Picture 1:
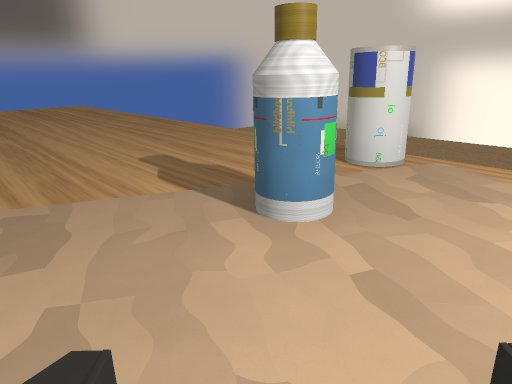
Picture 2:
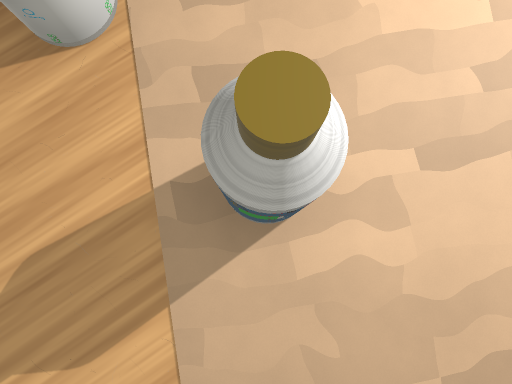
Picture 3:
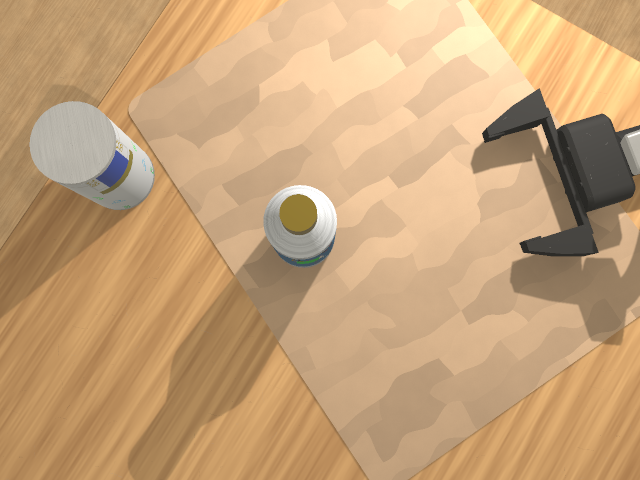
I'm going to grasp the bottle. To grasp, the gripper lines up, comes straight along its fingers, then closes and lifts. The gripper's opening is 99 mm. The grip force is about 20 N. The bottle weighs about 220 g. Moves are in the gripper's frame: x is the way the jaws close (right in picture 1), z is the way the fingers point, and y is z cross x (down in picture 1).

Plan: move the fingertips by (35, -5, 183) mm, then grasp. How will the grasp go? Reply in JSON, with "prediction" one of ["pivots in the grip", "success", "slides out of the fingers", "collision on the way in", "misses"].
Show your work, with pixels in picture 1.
Open fingertips: (252, 173) and (387, 170)
Their height above the table: 29 mm
Way in: clear.
The fingers overlap it by 24 mm from their tips.
Width at the pads: 56 mm
Once gripped, the pads press on it about 15° from head-on.
Weight: about 220 g
Center of mass: (294, 132)
The pads can hold that.
Answer: {"prediction": "success"}
